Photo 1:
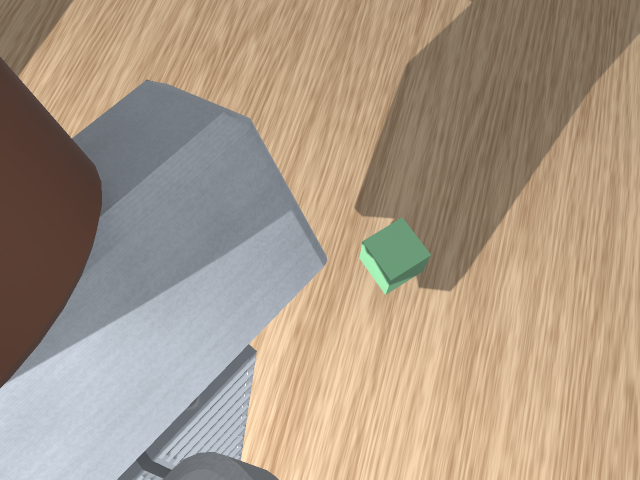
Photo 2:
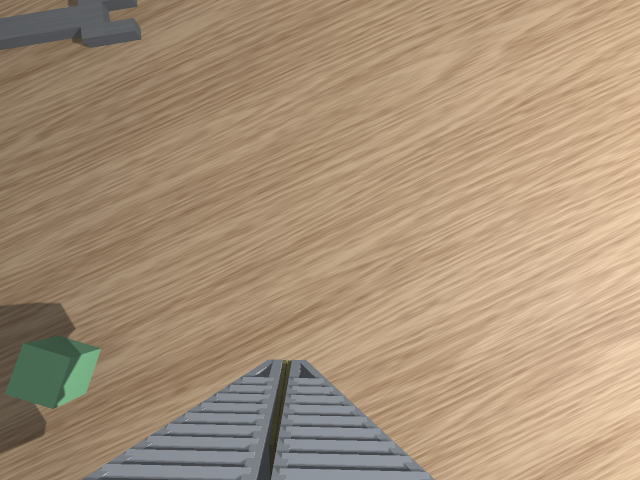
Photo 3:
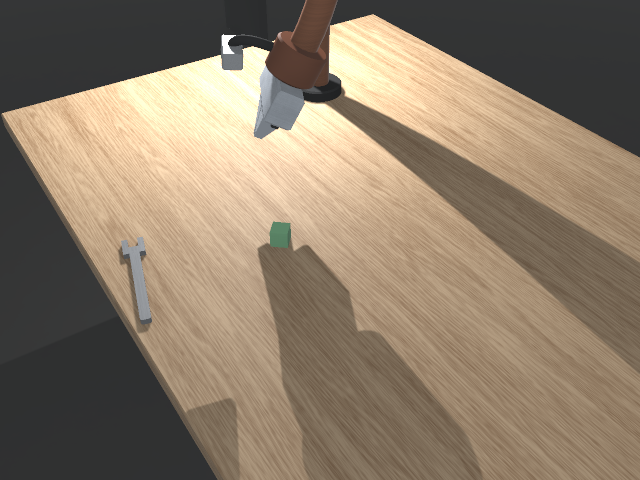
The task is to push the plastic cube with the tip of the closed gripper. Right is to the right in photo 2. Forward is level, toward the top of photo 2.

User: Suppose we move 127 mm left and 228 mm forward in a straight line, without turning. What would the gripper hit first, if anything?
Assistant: Nothing
